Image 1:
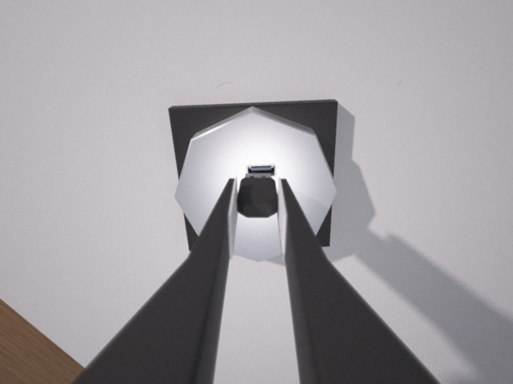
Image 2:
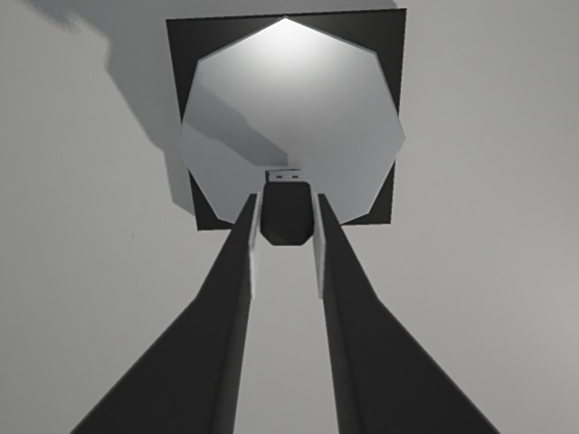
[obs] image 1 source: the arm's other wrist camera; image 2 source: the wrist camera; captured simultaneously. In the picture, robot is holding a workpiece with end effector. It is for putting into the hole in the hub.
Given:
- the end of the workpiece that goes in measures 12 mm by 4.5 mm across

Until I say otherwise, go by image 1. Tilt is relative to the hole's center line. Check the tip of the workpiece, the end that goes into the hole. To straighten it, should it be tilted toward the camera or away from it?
Toward the camera
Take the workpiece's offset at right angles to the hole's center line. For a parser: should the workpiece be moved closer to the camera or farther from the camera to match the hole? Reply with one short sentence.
It should be moved closer to the camera.
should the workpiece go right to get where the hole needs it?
yes
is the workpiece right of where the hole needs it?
no
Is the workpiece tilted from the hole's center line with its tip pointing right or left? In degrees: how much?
0°
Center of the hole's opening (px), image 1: (261, 171)
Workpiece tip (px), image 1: (258, 177)
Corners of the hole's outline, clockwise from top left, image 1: (247, 166), (274, 165), (274, 175), (248, 176)
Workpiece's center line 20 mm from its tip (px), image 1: (257, 192)
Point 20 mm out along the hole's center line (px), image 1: (261, 187)
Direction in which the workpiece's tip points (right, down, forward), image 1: [0.01, -0.33, 0.94]
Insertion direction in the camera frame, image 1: [0.01, -0.39, 0.92]
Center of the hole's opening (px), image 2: (282, 176)
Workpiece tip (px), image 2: (287, 176)
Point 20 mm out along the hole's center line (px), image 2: (282, 198)
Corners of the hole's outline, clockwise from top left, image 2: (264, 170), (300, 168), (300, 182), (265, 183)
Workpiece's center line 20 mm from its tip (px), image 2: (287, 203)
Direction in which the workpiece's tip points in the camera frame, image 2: [0.00, -0.49, 0.87]
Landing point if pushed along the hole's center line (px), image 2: (287, 171)
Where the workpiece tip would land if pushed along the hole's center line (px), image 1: (258, 174)
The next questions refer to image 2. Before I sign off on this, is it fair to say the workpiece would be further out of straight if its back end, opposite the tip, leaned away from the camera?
Yes
